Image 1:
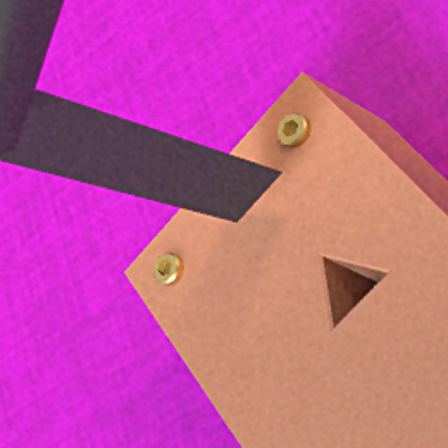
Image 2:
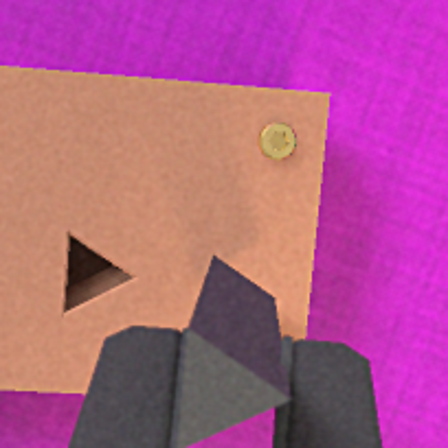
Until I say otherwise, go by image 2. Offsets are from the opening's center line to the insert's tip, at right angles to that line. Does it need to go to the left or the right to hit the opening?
left
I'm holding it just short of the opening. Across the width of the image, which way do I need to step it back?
To the left.
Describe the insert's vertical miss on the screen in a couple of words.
Too far down
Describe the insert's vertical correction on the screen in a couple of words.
Move it up
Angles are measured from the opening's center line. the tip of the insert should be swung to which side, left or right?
left
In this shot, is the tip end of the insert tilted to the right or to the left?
It's tilted to the right.
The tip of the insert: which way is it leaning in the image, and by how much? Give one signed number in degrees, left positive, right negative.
-13.5°
